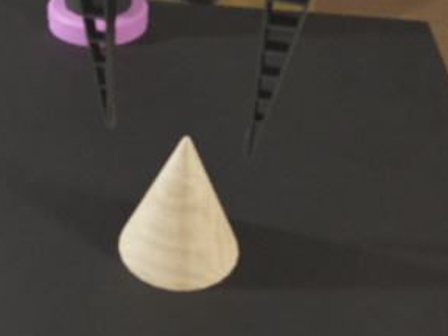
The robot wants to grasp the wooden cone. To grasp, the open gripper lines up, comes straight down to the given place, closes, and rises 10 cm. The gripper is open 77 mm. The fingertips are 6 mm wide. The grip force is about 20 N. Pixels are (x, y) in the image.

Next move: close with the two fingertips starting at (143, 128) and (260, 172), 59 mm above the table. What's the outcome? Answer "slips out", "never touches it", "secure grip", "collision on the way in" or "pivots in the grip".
never touches it
